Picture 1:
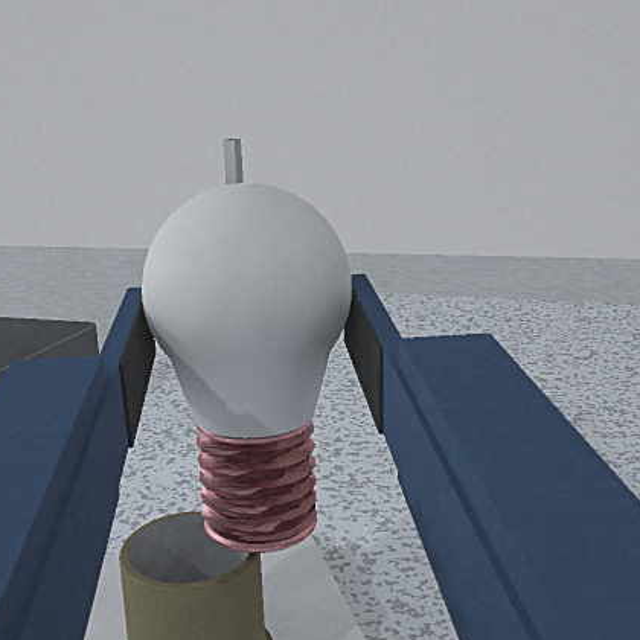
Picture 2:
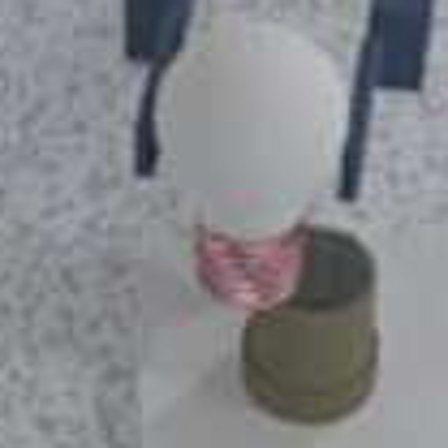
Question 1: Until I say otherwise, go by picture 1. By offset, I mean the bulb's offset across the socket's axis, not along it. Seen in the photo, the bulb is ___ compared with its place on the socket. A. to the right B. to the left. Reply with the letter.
A
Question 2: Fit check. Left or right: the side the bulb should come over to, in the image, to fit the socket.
Left
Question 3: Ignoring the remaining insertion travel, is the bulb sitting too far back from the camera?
Yes.
